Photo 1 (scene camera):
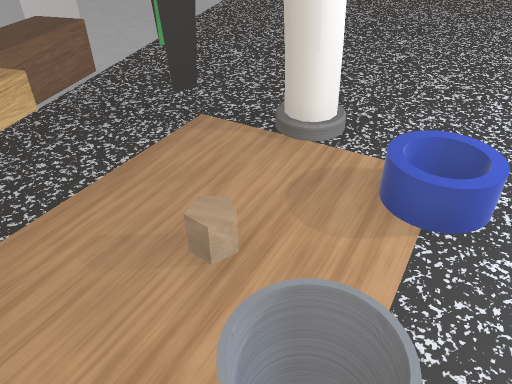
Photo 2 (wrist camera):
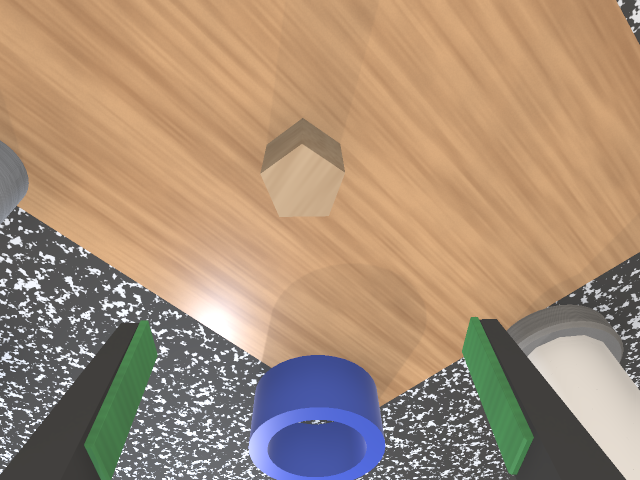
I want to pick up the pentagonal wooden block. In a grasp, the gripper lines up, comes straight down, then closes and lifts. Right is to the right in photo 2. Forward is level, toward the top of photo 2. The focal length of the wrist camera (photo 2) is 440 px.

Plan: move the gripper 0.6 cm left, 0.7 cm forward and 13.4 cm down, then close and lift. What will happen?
A finger catches its edge, and pushes it aside.
